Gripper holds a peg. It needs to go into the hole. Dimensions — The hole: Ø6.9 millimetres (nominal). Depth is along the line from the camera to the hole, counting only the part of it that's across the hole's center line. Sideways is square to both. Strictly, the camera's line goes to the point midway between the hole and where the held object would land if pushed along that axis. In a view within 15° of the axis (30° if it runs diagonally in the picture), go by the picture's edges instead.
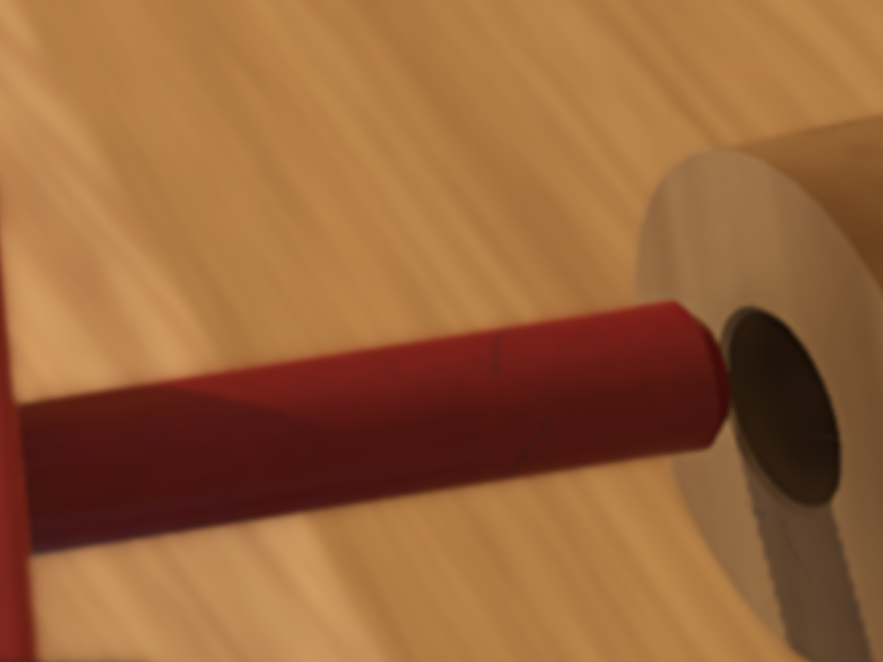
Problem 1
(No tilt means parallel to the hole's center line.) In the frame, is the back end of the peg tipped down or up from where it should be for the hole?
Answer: up
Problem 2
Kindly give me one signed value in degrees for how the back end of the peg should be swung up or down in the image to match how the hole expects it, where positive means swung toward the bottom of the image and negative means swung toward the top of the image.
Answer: +4°
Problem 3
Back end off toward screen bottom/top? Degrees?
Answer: Toward screen top, 4°
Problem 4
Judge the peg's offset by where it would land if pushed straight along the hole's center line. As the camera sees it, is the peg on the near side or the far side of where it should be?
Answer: the far side
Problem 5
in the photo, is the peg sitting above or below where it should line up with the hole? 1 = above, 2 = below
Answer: 1
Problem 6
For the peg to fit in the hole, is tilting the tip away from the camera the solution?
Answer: Yes
